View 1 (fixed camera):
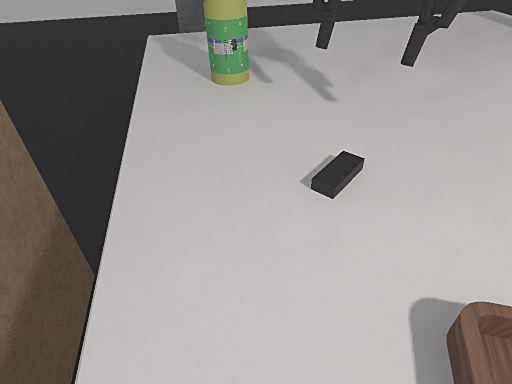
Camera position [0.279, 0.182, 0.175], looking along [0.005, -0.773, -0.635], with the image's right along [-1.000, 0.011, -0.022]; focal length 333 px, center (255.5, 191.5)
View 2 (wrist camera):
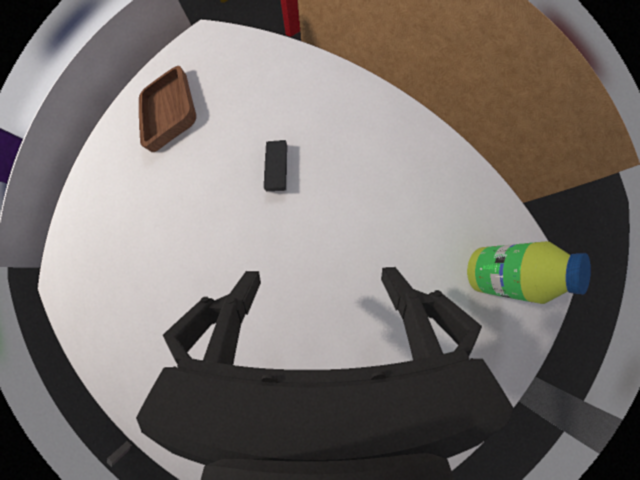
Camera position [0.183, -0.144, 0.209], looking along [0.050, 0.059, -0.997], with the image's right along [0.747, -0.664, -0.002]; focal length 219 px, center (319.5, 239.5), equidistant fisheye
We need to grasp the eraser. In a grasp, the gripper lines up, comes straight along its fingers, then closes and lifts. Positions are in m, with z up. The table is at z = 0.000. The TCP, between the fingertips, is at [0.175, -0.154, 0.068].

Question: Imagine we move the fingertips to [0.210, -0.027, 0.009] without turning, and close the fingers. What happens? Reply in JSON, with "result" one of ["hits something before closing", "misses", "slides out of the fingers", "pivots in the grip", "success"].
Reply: {"result": "success"}
